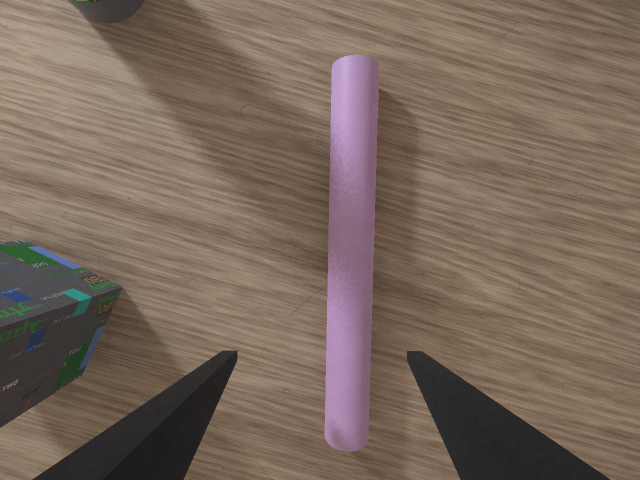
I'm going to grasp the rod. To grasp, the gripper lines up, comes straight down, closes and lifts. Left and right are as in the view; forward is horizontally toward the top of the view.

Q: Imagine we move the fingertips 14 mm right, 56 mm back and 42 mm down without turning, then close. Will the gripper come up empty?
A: No.
